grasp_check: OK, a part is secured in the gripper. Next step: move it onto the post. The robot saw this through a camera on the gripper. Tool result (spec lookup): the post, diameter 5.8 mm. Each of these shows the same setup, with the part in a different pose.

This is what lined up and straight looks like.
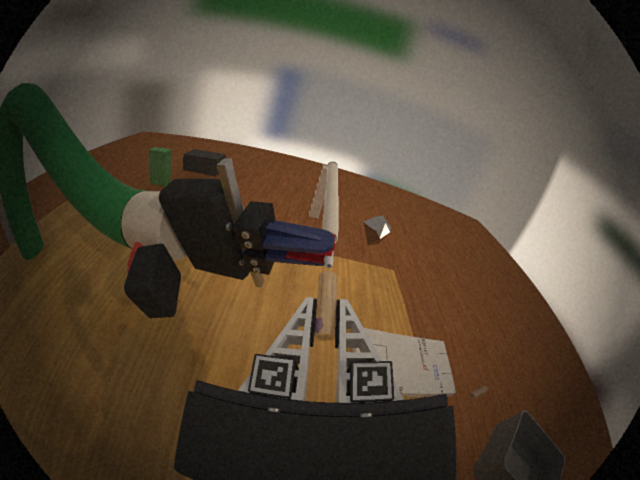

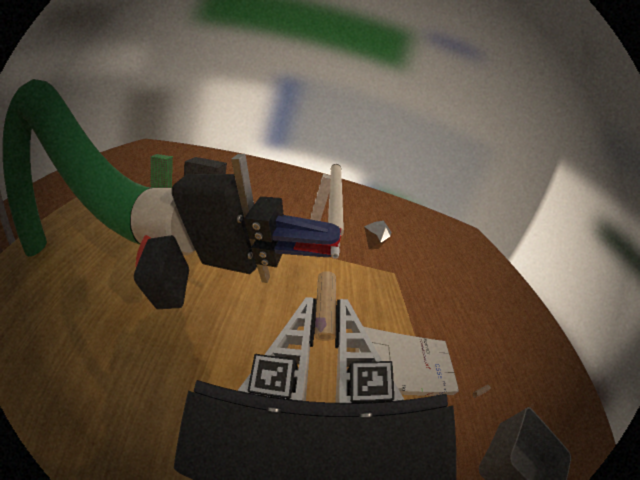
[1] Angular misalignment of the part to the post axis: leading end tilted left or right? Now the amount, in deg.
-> Left, 1°

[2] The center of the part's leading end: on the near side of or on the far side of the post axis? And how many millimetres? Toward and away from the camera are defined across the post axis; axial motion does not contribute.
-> Far side, 0.3 mm

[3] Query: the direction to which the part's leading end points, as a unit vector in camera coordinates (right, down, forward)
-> [0.04, -0.67, 0.74]
